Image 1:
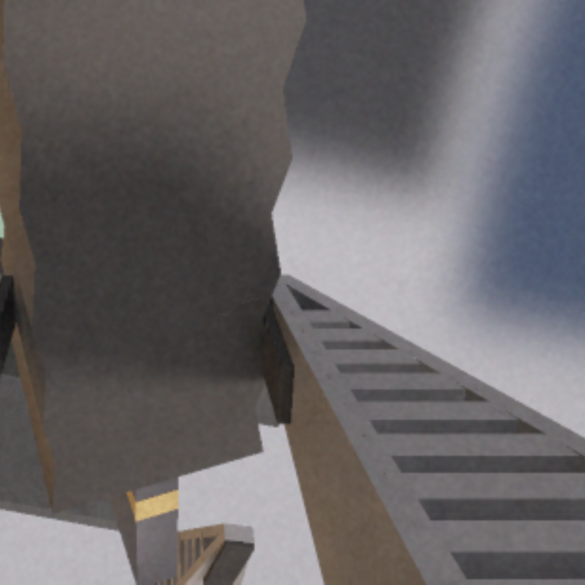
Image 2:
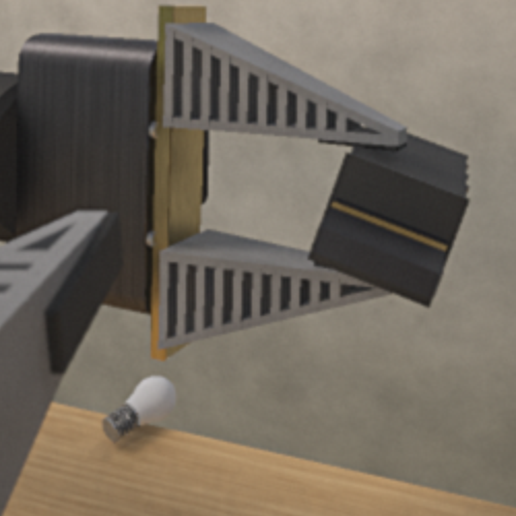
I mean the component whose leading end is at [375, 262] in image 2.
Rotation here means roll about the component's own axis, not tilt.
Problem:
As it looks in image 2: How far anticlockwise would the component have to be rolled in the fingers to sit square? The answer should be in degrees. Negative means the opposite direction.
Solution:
17

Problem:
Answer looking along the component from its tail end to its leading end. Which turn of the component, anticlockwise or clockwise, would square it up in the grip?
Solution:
clockwise

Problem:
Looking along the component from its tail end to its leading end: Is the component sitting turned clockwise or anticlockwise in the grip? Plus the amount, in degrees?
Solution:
anticlockwise, 17°

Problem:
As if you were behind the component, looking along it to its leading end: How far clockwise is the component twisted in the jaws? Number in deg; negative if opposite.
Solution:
-17
